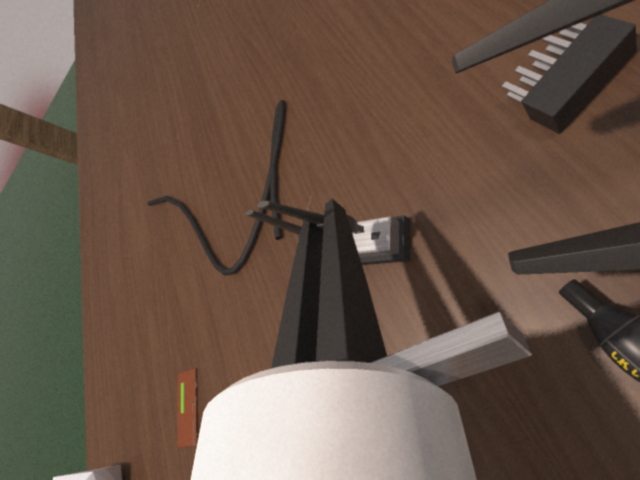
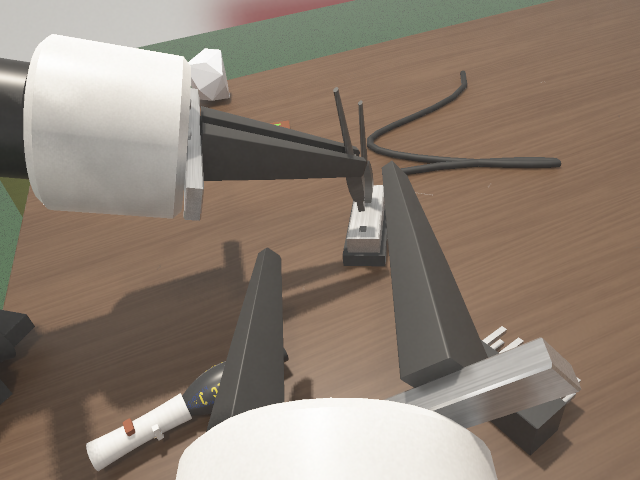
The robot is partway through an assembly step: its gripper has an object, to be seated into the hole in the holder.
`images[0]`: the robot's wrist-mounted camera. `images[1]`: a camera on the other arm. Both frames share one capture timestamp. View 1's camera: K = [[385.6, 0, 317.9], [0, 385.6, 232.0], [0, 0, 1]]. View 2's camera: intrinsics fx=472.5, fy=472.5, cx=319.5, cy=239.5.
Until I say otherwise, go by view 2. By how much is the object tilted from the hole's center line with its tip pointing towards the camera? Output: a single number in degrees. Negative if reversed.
-2
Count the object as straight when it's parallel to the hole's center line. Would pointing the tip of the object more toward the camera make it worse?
No
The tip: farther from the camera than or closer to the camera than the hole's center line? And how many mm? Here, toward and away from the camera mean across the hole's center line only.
Farther, 1.4 mm
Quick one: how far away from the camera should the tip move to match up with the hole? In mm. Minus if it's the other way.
-1.4
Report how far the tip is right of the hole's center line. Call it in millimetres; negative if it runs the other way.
0.4
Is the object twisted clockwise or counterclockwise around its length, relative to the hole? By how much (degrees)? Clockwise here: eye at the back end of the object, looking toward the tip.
Unclear from this view: somewhere between 8° clockwise and 21° counterclockwise. I'd look again from closer, or from another side.
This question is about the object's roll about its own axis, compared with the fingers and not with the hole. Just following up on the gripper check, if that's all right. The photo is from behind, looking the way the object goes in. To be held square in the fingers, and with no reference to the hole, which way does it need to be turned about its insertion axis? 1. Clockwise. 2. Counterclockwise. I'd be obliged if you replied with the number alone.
2
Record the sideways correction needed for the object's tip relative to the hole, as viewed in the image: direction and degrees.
Left, 6°
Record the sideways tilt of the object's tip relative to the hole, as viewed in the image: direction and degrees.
Right, 6°
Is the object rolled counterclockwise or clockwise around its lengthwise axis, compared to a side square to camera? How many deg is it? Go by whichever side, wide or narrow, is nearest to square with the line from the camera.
Hard to tell from this view: somewhere between 21° clockwise and 24° counterclockwise. I'd look again from closer, or from another side.
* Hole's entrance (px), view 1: [375, 235]
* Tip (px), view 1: [360, 230]
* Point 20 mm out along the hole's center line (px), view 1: [353, 226]
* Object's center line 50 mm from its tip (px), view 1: [292, 212]
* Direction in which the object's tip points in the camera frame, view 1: [0.60, 0.13, 0.79]
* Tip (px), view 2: [362, 209]
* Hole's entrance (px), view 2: [362, 229]
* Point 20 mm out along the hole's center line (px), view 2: [360, 197]
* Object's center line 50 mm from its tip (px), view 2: [342, 122]
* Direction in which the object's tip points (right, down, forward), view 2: [0.23, 0.76, 0.61]
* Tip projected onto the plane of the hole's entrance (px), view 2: [363, 227]
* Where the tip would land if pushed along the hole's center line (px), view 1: [373, 235]
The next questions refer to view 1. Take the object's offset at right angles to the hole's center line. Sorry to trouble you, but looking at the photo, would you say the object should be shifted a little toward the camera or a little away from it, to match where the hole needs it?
toward
